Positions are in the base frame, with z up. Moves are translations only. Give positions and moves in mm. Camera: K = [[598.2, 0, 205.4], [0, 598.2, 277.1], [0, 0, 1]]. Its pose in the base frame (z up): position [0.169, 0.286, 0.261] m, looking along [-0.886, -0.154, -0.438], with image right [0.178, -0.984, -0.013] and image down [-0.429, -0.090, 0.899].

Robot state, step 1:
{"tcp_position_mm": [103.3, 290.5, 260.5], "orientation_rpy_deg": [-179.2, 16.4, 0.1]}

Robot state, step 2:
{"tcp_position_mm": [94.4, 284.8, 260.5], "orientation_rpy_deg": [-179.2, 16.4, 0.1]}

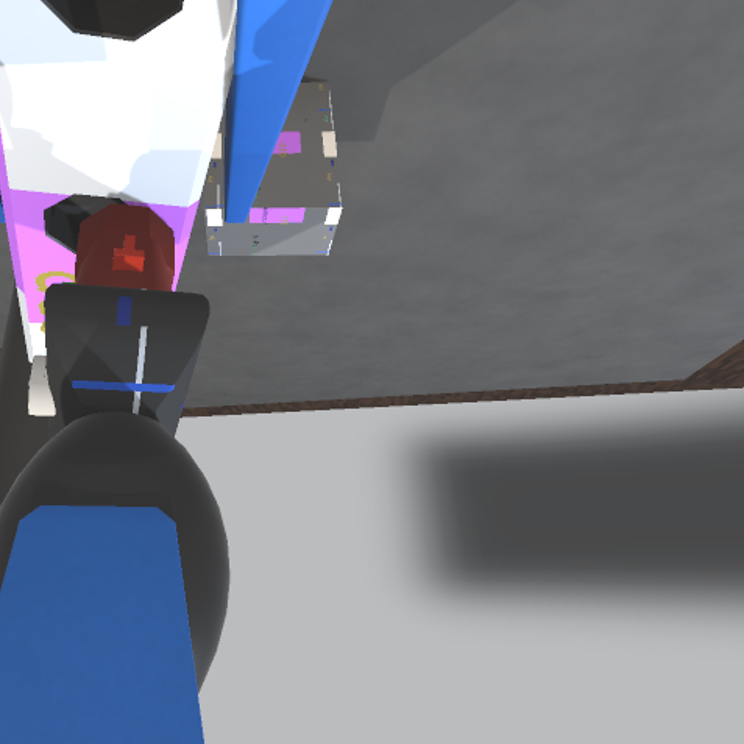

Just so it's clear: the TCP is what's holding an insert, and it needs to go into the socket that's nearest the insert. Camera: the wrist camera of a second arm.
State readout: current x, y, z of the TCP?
[94.4, 284.8, 260.5]

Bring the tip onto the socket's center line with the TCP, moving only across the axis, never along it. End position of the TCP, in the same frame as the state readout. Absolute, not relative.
[94.3, 290.1, 260.6]
